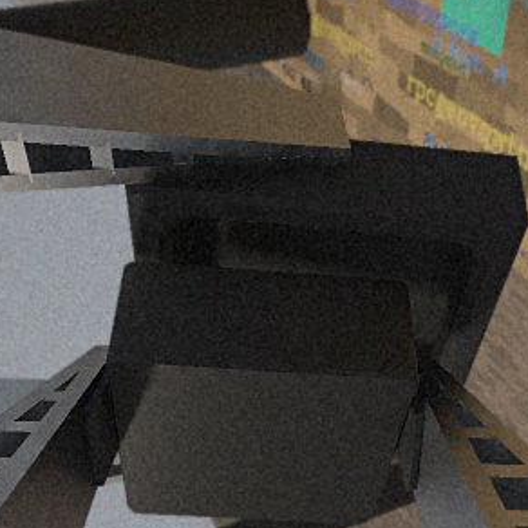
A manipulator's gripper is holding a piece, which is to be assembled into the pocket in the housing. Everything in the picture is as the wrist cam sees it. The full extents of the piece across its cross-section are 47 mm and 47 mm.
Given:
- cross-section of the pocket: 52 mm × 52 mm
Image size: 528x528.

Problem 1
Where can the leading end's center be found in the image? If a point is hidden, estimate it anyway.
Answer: (260, 360)
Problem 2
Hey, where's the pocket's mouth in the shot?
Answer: (312, 340)
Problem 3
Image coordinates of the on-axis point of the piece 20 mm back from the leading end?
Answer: (257, 450)
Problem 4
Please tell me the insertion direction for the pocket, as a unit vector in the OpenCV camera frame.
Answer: [0.05, -0.81, 0.59]
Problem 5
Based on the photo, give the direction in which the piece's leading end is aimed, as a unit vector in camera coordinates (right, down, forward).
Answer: [0.00, -0.81, 0.59]
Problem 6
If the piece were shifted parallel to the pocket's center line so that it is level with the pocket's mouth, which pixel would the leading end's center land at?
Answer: (263, 335)
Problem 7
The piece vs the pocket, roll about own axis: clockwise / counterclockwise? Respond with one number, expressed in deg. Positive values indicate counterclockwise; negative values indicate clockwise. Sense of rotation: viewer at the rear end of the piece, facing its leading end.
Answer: -1
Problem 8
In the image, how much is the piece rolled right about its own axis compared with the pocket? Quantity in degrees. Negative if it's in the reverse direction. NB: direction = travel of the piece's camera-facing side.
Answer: 1
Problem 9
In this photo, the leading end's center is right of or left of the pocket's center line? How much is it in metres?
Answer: left, 0.0094 m
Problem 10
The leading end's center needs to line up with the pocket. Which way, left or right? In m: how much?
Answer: right, 0.0094 m
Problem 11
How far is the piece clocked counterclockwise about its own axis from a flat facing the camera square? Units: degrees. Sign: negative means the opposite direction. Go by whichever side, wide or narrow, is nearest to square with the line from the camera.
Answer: -2
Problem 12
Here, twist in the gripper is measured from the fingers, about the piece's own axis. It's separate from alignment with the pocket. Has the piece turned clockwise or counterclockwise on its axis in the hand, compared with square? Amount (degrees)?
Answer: clockwise, 4°
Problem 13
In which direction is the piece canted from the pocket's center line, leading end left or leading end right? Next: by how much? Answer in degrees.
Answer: left, 3°
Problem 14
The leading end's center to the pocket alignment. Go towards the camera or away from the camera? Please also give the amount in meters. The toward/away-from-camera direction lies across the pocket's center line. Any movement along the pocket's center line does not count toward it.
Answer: away, 0.0002 m
